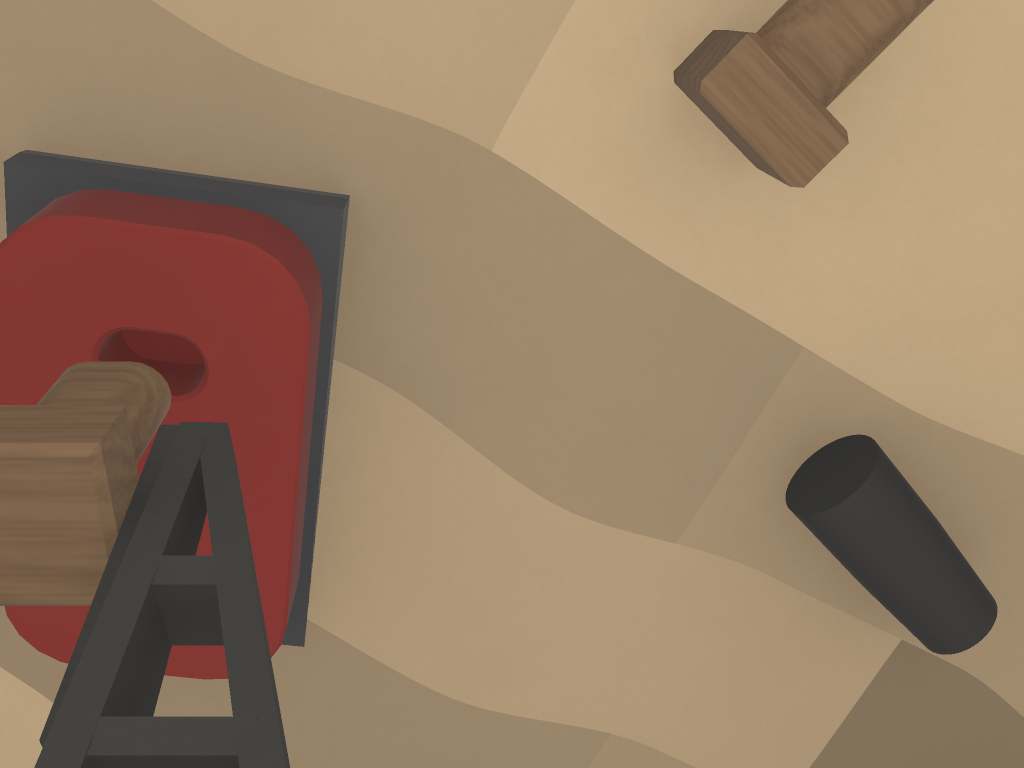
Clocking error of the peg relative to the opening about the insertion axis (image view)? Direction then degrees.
CCW 9 deg
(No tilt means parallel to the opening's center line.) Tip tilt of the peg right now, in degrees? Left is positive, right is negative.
-2°
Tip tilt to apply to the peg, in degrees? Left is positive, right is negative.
+2°
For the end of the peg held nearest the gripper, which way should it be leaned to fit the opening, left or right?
right
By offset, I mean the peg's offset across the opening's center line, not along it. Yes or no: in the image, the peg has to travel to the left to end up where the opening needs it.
No
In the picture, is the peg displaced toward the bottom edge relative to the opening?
No
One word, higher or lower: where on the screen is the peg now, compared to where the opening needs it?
higher
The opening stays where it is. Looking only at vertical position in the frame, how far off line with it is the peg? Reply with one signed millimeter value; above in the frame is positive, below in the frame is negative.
+1.4 mm
